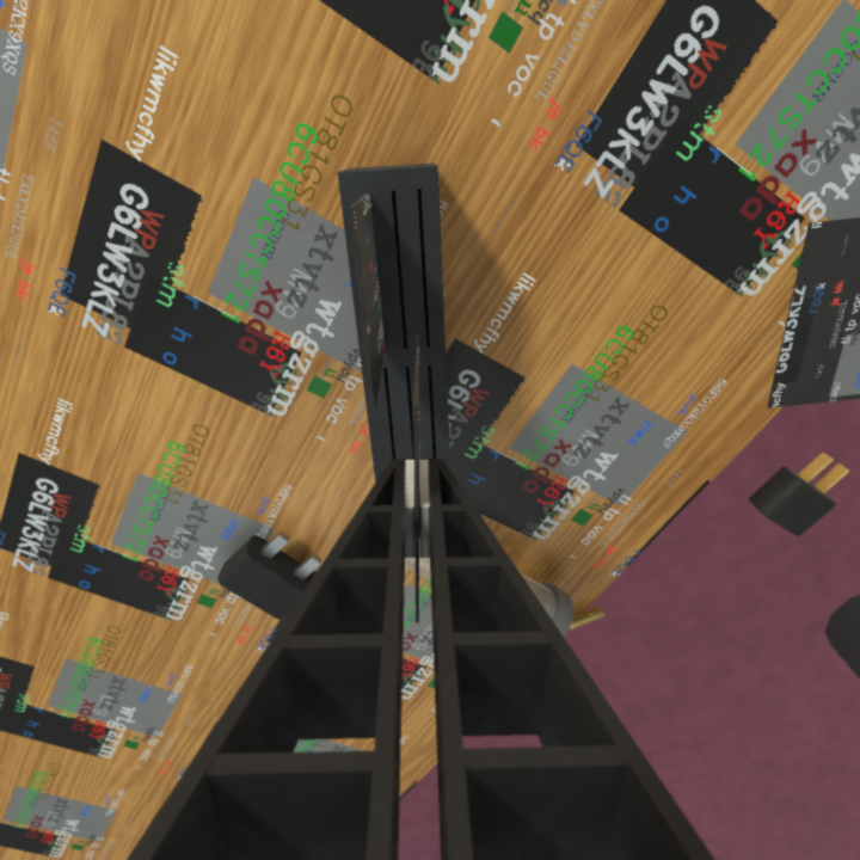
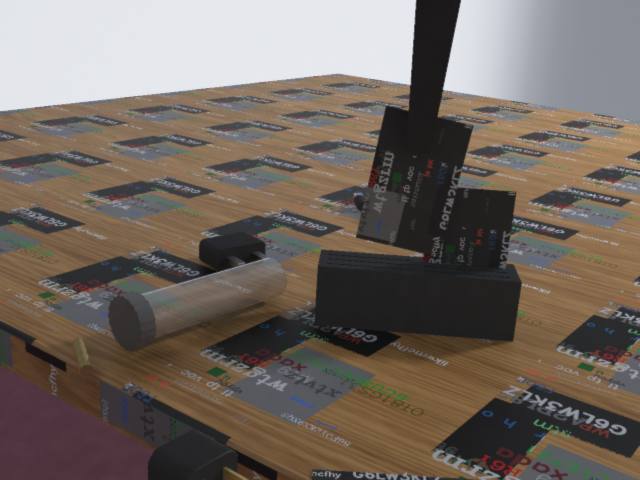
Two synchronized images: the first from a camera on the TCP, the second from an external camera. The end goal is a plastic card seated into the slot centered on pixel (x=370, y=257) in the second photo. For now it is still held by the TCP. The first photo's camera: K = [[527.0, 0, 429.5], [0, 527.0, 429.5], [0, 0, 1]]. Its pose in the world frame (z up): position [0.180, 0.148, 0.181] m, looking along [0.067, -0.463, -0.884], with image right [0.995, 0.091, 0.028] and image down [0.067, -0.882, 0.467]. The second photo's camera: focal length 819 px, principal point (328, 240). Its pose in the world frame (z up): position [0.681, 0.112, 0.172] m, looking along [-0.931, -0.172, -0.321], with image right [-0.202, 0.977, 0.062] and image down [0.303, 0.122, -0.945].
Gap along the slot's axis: 12.7 mm
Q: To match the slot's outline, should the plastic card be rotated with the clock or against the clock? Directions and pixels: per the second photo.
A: against
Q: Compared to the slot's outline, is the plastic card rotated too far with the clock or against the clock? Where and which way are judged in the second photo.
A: with
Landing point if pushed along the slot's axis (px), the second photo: (395, 265)
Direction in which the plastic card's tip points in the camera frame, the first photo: [-0.02, -0.34, 0.94]
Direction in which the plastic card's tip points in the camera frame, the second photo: [-0.20, 0.93, 0.32]
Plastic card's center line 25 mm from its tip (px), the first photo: (417, 428)
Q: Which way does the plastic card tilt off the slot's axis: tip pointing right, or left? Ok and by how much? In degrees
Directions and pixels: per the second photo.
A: Left, 8°
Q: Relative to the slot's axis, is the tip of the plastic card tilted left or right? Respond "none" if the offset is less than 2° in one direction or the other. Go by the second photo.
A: Left
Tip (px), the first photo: (418, 405)
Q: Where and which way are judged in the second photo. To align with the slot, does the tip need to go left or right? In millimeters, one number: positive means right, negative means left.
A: -16.8
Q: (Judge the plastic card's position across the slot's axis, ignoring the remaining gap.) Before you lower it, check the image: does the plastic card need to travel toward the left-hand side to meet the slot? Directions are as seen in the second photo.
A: Yes
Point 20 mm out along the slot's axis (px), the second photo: (372, 228)
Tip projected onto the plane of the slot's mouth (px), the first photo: (417, 391)
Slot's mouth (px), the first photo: (391, 430)
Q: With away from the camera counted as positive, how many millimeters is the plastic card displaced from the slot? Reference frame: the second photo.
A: -11.3 mm
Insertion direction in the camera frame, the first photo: [-0.03, -0.47, 0.88]
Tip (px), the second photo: (397, 247)
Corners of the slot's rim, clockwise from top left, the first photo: (383, 370), (387, 370), (398, 484), (395, 484)
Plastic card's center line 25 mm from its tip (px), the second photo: (406, 210)
